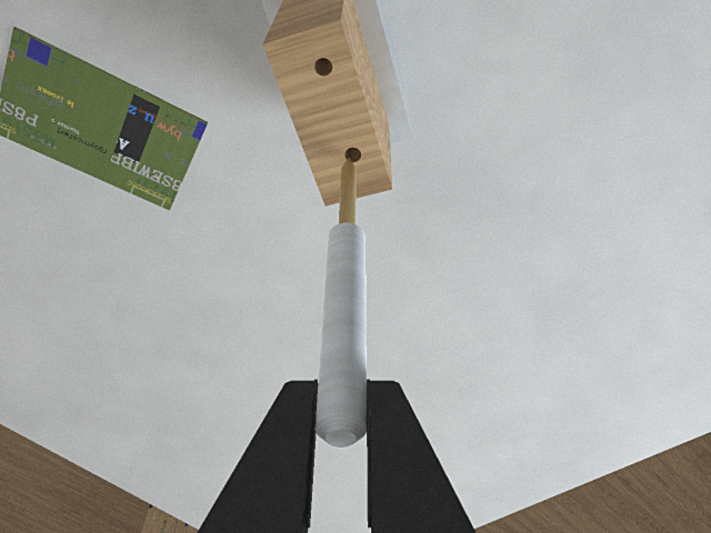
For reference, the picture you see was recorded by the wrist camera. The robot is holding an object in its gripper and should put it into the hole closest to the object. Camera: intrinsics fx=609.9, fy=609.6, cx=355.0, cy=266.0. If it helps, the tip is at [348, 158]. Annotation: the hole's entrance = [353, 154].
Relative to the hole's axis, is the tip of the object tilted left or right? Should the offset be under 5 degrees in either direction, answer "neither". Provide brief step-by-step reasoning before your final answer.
Tip at [348, 158]
50 mm back along its center line: [345, 264]
If it were straight, that would be at [342, 253]
The difference has a component of 4.2 px right
At about 4.06 px/mm, that's 4.2 / 4.06 = 1.0 mm
Its tail end leans asin(1.0 / 50) = 1° that way, so its tip points left
Final answer: neither

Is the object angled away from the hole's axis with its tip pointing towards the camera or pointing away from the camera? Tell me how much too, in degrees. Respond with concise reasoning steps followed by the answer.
If it were straight, the object would be seen about 27° from end-on
It's seen about 31° from end-on
Its tail end leans 31 - 27 = 4° away from the camera, so its tip points towards the camera
Final answer: Towards, 4 degrees

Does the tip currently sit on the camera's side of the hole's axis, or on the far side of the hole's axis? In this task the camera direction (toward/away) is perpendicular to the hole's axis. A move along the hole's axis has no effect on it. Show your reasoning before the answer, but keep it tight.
Tip at [348, 158], hole at [353, 154]
Gap along the axis ≈ 0.2 mm
Pushed straight in, it lands at [348, 158]
Its miss has a component of 3.4 px away from the camera
Scale that way ≈ 2.93 px/mm
Offset = 3.4 / 2.93 = 1.2 mm
Final answer: Far side

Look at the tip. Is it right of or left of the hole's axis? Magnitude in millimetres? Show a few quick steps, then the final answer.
Tip at [348, 158], hole at [353, 154]
Gap along the axis ≈ 0.2 mm
Pushed straight in, it lands at [348, 158]
Its miss has a component of 3.8 px left
Scale that way ≈ 3.23 px/mm
Offset = 3.8 / 3.23 = 1.2 mm
Final answer: Left, 1.2 mm
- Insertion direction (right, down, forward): [0.02, -0.60, 0.80]
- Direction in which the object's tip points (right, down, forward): [0.01, -0.66, 0.75]
